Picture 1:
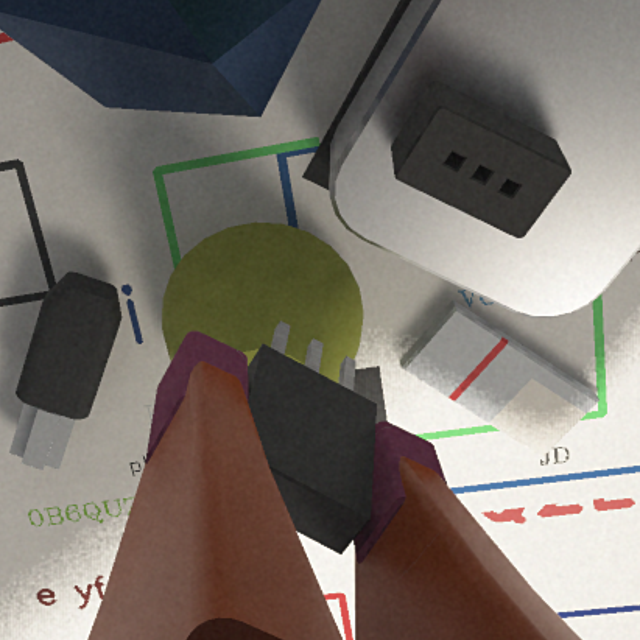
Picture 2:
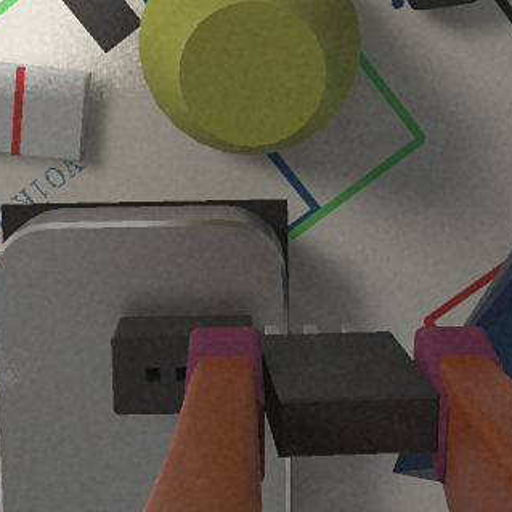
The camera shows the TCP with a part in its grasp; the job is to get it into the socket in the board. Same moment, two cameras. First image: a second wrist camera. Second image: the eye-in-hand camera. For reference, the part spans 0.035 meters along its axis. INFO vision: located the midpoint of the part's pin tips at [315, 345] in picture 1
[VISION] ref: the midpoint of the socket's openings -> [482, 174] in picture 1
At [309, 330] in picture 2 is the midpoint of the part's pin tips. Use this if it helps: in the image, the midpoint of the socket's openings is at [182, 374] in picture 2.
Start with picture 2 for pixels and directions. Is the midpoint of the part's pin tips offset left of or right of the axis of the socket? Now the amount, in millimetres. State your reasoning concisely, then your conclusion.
Tip at [309, 330], socket at [182, 374]
Gap along the axis ≈ 40.4 mm
Pushed straight in, it lands at [294, 265]
Its miss has a component of 110.2 px right
Scale that way ≈ 5.87 px/mm
Offset = 110.2 / 5.87 = 18.8 mm
Answer: 18.8 mm right
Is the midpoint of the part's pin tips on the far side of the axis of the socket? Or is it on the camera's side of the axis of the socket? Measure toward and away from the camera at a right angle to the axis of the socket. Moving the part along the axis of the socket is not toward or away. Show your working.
Picture 2: tip at [309, 330], socket at [182, 374]
Picture 1: tip at [315, 345], socket at [482, 174]
Let g be the gap along the axis, d the offset away from picture 2's camera, and s the offset to the right in picture 2
s ≈ 18.8 mm
In picture 2 it looks -8.4 mm out along the axis: 0.31 g + 0.94 d - 0.15 s = -8.4
In picture 1 it looks 15.0 mm out along the axis: 0.41 g - 0.59 d - 0.7 s = 15.0
Solving: g = 40.8 mm, d = -19.4 mm
Answer: camera's side
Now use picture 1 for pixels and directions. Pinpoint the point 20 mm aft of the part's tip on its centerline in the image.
[301, 427]
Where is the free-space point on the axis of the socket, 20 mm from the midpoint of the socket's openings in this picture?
[499, 229]
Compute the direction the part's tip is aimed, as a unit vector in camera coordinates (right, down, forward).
[0.22, -0.47, 0.85]
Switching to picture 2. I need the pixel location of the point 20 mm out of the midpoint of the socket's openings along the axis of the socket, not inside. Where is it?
[175, 415]
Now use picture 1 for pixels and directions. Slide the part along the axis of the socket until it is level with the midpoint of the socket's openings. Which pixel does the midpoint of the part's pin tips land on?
[318, 217]
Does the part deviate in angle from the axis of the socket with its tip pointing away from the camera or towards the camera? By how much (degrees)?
3° away
